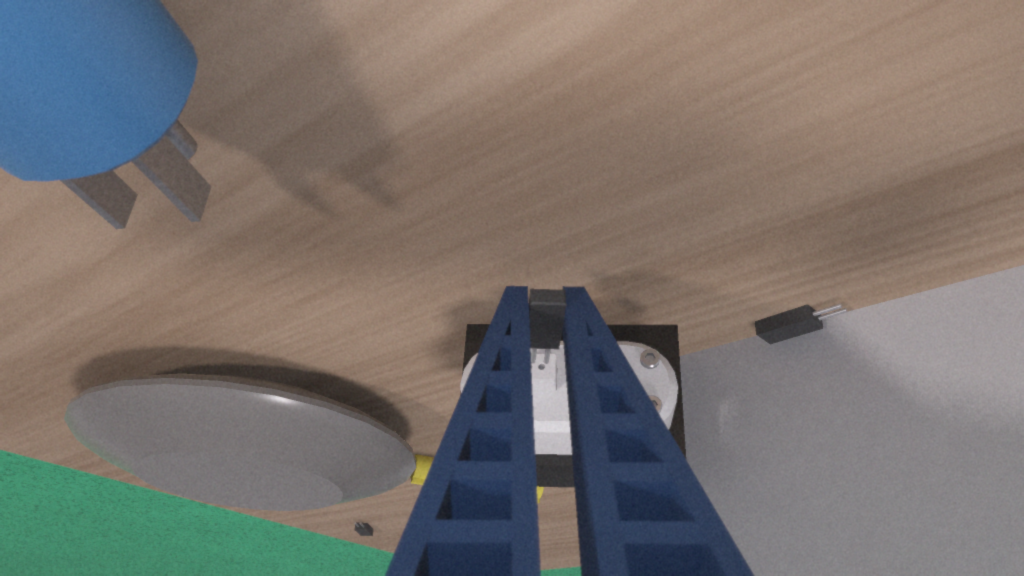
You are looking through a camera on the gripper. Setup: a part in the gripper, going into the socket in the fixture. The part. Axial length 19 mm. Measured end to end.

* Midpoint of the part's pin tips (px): [539, 361]
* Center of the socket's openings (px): [535, 366]
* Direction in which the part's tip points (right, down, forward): [-0.05, 0.66, 0.75]
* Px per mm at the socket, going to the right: 5.1
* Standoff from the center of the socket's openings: 5.6 mm
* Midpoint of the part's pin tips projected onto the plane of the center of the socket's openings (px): [541, 373]
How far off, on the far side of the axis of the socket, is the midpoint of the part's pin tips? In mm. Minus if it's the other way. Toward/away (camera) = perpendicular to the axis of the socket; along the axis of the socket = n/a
-1.8
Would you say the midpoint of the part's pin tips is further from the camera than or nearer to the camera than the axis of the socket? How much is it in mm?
Nearer, 1.8 mm
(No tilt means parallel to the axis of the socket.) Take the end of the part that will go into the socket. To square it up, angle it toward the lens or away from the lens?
Away from the lens
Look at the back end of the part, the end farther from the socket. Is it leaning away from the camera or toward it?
Away
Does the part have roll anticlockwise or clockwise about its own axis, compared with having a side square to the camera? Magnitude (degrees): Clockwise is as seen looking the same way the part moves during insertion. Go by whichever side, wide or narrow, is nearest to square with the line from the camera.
Anticlockwise, 8°
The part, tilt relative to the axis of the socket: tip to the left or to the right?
Left
